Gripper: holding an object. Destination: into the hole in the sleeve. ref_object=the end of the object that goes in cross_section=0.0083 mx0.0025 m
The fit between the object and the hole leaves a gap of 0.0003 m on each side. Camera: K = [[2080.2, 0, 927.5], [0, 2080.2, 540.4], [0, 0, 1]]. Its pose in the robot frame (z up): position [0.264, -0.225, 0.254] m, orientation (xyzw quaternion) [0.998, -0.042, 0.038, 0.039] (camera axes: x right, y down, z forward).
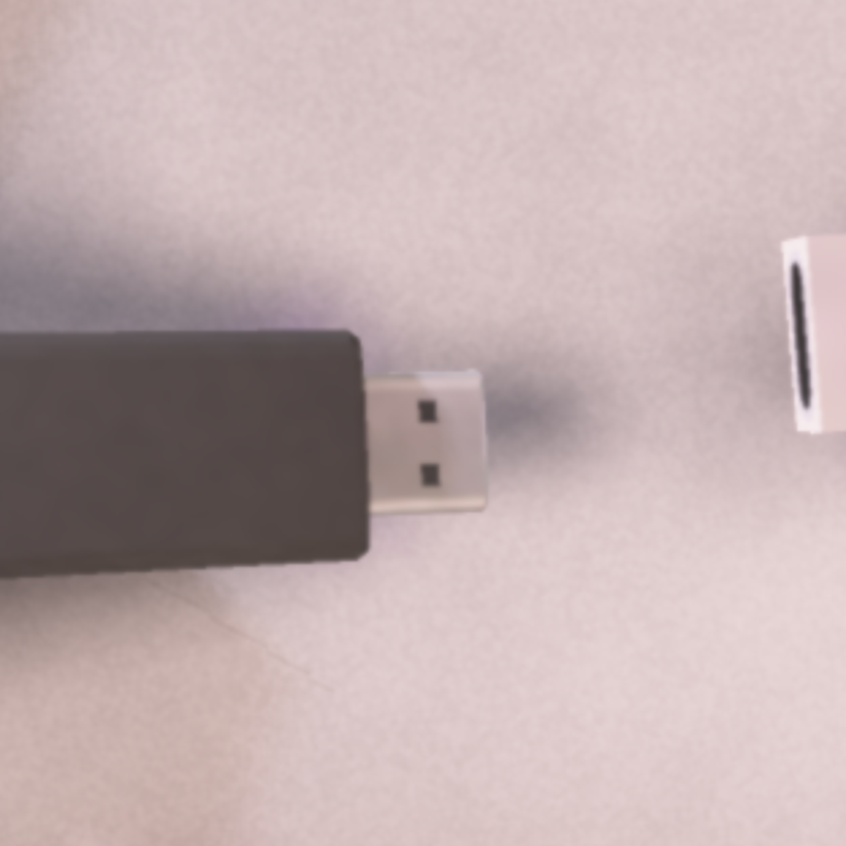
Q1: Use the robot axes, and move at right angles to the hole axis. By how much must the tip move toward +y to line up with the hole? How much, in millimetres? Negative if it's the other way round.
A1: 4.7
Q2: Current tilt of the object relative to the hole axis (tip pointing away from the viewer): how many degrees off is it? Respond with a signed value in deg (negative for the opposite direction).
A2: 4
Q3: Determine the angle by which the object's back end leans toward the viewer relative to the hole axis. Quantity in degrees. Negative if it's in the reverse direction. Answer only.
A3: 4
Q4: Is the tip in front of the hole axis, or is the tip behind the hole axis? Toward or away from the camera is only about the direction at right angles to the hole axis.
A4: Behind
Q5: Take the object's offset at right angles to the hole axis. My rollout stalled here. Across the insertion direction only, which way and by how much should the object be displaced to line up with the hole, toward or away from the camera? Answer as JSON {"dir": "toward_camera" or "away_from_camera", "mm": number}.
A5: {"dir": "toward_camera", "mm": 3.9}
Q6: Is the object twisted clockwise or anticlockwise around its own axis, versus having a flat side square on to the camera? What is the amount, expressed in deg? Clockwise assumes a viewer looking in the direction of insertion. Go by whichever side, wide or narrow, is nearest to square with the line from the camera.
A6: 0 degrees
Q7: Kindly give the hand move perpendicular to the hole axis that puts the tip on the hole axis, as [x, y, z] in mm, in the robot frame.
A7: [0.9, 4.7, 3.8]
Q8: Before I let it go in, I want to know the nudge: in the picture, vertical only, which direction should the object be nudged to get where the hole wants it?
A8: Up
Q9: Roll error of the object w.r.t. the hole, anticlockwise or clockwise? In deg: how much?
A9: Anticlockwise, 2 degrees
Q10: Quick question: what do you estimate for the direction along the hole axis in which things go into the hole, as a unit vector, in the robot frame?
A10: [0.97, 0.00, -0.23]
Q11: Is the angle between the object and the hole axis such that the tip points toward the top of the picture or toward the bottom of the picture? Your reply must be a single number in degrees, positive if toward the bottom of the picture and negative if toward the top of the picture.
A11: 3
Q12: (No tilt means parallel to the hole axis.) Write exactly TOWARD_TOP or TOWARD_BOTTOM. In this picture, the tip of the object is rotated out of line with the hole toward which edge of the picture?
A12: TOWARD_BOTTOM
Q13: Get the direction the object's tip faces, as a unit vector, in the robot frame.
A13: [0.95, -0.06, -0.31]
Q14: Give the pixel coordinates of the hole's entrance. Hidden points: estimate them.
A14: (801, 335)
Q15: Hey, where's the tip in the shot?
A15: (483, 441)
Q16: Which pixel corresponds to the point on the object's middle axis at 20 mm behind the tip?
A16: (117, 452)
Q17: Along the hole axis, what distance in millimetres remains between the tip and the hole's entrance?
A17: 18.7 mm
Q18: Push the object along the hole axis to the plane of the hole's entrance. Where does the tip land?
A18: (792, 415)
